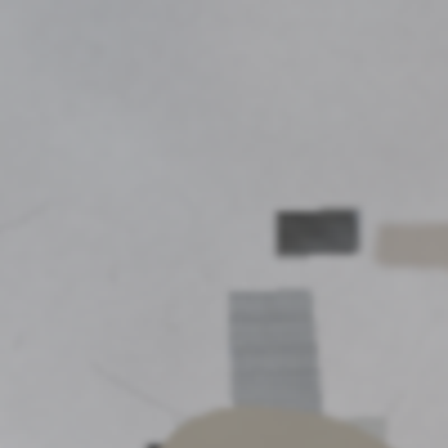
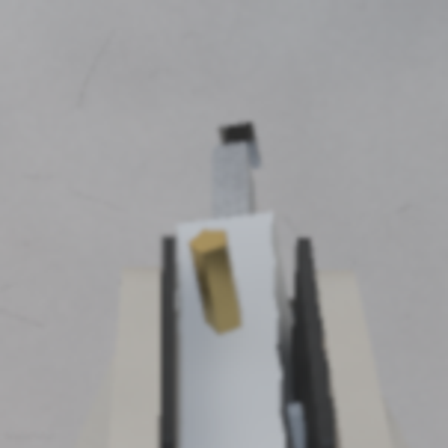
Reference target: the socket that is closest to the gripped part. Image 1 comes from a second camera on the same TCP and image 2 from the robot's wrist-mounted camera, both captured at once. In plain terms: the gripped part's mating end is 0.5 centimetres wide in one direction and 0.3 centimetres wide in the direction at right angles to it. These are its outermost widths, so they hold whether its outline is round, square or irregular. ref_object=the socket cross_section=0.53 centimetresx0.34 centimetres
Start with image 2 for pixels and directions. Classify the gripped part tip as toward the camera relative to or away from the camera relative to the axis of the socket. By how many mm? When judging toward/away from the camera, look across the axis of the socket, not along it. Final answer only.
toward, 3.3 mm
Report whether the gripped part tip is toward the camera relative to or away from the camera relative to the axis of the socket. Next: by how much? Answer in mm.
toward, 3.3 mm
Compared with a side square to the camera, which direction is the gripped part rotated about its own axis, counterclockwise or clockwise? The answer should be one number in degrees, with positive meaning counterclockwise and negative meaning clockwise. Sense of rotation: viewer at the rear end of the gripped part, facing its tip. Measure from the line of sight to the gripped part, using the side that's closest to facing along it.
8
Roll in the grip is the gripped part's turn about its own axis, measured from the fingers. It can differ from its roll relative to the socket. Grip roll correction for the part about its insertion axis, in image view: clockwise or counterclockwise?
clockwise
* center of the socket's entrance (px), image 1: [318, 232]
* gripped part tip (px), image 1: [269, 310]
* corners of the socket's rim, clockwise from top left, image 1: [274, 211], [360, 207], [361, 253], [276, 258]
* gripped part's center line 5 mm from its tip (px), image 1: [273, 359]
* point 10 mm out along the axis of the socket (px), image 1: [327, 320]
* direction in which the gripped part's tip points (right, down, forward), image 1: [0.03, -0.47, 0.88]
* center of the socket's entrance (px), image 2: [240, 147]
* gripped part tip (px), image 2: [233, 166]
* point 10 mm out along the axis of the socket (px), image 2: [244, 207]
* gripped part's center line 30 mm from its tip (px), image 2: [237, 391]
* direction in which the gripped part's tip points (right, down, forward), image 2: [0.05, -0.46, 0.89]
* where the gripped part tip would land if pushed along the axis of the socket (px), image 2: [230, 118]
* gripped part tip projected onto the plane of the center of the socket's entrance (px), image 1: [264, 239]
